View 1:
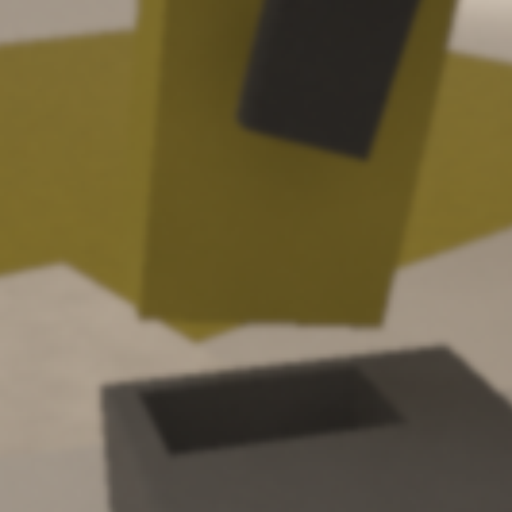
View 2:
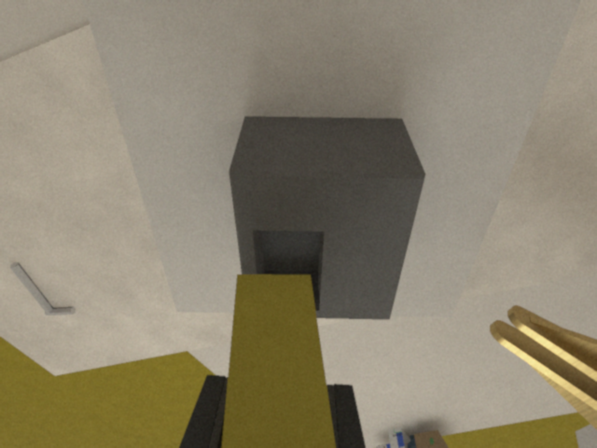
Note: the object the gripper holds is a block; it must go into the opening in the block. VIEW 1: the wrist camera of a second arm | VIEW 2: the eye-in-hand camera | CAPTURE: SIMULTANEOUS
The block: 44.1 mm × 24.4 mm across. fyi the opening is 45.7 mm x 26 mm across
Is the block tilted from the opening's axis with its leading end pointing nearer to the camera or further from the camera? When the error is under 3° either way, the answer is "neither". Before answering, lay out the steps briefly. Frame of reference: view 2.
If it were straight, the block would be seen about 54° from end-on
It's seen about 47° from end-on
Its rear end leans 54 - 47 = 7° nearer to the camera, so its leading end points further from the camera
Answer: Further

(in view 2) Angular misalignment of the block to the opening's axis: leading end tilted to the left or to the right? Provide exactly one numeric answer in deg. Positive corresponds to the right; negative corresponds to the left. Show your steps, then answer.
Leading end at x=271, y=320
30 mm back along its center line: x=273, y=396
If it were straight, that would be at x=264, y=402
The difference has a component of 8.2 px to the right
At about 3.3 px/mm, that's 8.2 / 3.3 = 2.5 mm
Its rear end leans asin(2.5 / 30) = 5° that way, so its leading end points to the left
Answer: -5

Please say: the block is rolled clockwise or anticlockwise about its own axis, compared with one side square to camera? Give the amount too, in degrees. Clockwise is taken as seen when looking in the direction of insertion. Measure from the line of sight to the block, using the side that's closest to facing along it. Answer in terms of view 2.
Clockwise, 3°

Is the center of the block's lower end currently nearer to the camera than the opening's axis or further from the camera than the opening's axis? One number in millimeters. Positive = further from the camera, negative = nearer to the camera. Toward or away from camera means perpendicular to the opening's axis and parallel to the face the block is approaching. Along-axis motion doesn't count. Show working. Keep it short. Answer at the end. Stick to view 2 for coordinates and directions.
View 2: leading end at x=271, y=320, opening at x=288, y=274
View 1: leading end at x=249, y=294, opening at x=270, y=407
Let g be the gap along the axis, d the offset away from view 2's camera, and s the offset to the right in view 2
s ≈ -5.3 mm
In view 2 it looks 17.1 mm out along the axis: 0.73 g + 0.68 d + 0.02 s = 17.1
In view 1 it looks -4.3 mm across the axis (right is positive): -0.97 d + 0.25 s = -4.3
Solving: g = 20.7 mm, d = 3.1 mm
Answer: +3.1

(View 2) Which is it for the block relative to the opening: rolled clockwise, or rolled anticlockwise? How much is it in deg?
Clockwise, 4°

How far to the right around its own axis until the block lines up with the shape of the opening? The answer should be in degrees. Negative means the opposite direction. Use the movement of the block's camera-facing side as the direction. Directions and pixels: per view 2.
-4

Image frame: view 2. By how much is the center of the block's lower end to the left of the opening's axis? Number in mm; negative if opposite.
+5.3

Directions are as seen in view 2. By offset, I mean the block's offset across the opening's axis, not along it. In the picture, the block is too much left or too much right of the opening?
Too much left

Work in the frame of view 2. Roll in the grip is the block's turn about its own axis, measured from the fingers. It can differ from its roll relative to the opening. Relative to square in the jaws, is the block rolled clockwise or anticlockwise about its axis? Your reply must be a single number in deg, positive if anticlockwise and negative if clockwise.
0
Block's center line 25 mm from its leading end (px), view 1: x=269, y=157
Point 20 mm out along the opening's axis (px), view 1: x=272, y=307
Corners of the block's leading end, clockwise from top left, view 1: x=118, y=259, x=343, y=271, x=382, y=329, x=138, y=321
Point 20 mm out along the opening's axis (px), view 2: x=286, y=315
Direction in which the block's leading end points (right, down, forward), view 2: [-0.07, -0.55, 0.83]
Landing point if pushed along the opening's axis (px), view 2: x=275, y=278
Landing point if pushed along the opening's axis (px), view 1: x=248, y=396

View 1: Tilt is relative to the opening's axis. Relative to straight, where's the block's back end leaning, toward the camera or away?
It's leaning toward the camera.

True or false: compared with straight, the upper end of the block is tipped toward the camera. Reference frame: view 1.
True
